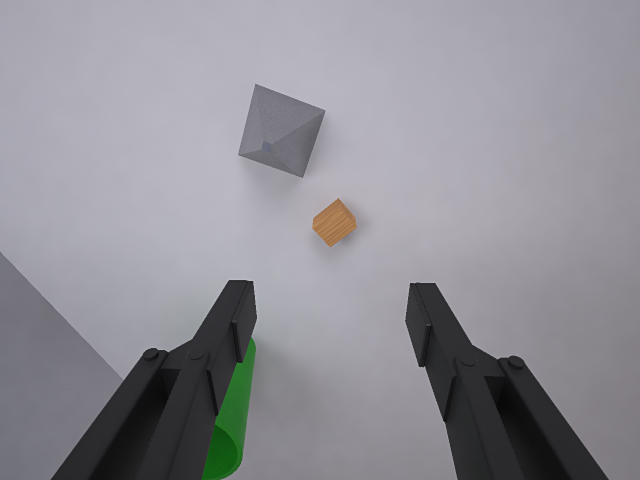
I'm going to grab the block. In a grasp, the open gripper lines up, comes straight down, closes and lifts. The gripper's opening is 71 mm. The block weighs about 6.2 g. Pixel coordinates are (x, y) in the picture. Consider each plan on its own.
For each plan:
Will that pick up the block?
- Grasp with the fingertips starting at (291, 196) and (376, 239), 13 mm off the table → Yes
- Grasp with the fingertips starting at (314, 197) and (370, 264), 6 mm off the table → Yes
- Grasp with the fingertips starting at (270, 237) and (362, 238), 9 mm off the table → No
